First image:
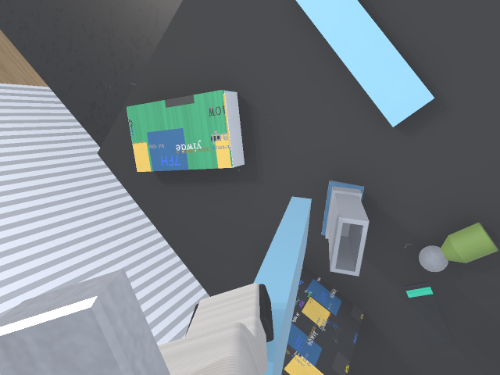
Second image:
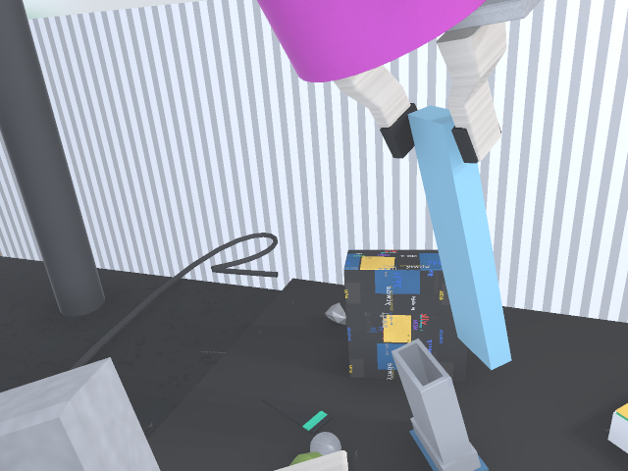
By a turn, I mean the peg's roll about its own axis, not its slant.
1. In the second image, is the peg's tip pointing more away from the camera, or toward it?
Away
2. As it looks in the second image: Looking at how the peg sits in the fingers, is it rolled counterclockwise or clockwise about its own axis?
Clockwise
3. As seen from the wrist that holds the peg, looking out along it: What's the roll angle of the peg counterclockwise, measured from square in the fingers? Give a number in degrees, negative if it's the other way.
-23
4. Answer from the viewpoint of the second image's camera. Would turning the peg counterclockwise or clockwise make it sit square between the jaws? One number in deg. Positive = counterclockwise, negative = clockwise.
23
